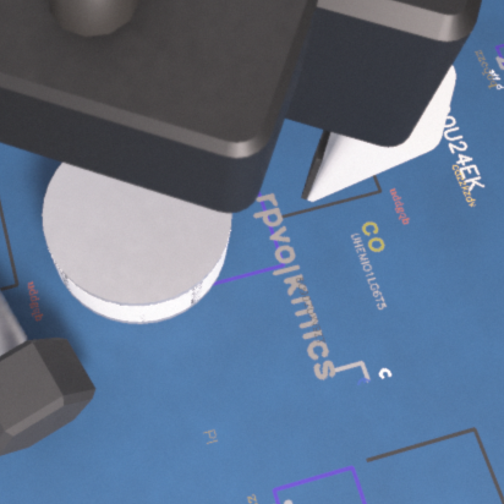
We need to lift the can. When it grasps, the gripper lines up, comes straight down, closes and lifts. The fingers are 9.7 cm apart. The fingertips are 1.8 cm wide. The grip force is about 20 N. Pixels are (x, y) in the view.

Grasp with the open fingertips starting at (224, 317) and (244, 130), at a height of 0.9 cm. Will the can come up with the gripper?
No
